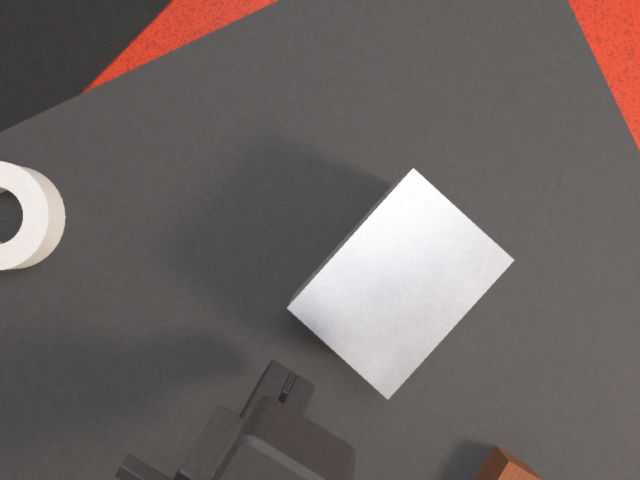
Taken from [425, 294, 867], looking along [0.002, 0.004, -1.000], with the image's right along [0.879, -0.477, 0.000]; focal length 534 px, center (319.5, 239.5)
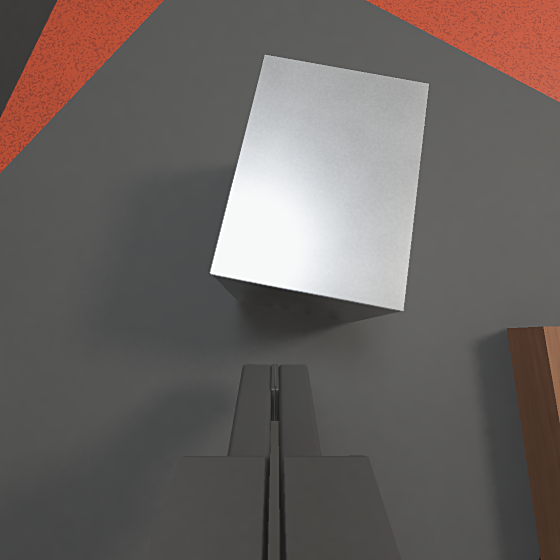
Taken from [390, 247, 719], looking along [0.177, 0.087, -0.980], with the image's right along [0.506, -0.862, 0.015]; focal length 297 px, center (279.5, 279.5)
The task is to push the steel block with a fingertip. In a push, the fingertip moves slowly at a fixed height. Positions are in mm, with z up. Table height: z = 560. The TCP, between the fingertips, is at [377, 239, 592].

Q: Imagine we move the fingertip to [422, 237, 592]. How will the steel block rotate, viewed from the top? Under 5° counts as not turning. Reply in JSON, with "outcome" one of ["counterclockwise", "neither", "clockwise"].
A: {"outcome": "counterclockwise"}

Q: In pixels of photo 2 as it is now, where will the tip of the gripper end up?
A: [332, 287]

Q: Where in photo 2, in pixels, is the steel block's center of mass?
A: [315, 212]

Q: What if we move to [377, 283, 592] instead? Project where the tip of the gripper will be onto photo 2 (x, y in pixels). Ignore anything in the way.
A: [184, 323]

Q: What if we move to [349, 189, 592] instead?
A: [350, 514]

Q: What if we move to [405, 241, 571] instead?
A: [300, 318]

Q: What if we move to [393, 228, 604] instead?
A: [323, 359]
